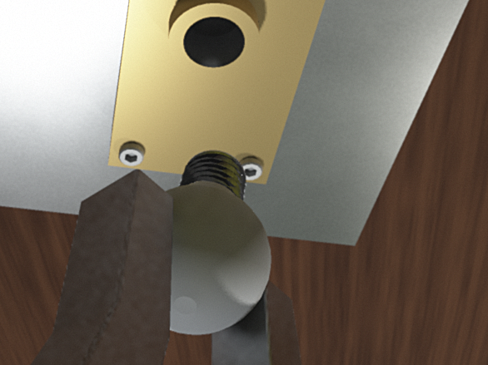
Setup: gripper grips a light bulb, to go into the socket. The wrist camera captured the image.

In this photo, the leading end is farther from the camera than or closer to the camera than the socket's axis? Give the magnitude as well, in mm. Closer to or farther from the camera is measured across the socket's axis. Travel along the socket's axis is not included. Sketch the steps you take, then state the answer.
Leading end at [215, 176], socket at [214, 42]
Gap along the axis ≈ 39.8 mm
Pushed straight in, it lands at [211, 49]
Its miss has a component of 7.1 px farther from the camera
Scale that way ≈ 3.78 px/mm
Offset = 7.1 / 3.78 = 1.9 mm
So: Farther, 1.9 mm
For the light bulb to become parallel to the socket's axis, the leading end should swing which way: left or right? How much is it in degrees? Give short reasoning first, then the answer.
Leading end at [215, 176]
30 mm back along its center line: [192, 272]
If it were straight, that would be at [218, 306]
The difference has a component of 24.1 px left
At about 6.33 px/mm, that's 24.1 / 6.33 = 3.8 mm
Its back end leans asin(3.8 / 30) = 7° that way, so its leading end points right
So: Left, 7°
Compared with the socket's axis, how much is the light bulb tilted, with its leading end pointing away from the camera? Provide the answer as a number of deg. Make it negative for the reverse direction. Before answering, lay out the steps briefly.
Leading end at [215, 176]
30 mm back along its center line: [192, 272]
If it were straight, that would be at [218, 306]
The difference has a component of 28.9 px closer to the camera
At about 3.92 px/mm, that's 28.9 / 3.92 = 7.4 mm
Its back end leans asin(7.4 / 30) = 14° that way, so its leading end points farther from the camera
So: 14
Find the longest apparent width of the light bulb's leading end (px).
62 px
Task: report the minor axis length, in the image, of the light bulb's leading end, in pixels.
53 px
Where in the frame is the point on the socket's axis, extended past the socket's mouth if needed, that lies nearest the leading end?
[217, 169]
